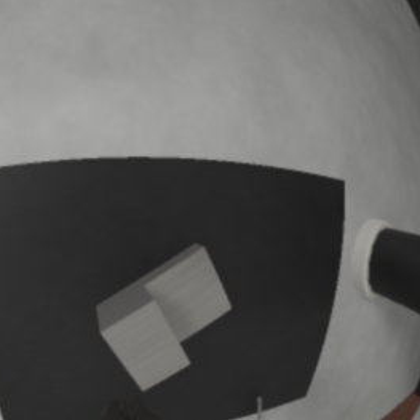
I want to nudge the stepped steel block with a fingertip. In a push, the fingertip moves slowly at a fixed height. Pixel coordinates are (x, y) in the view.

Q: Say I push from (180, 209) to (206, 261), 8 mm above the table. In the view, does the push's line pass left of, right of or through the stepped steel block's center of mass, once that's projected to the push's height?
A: Right of it

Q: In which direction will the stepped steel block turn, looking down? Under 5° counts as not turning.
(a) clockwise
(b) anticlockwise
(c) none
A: a
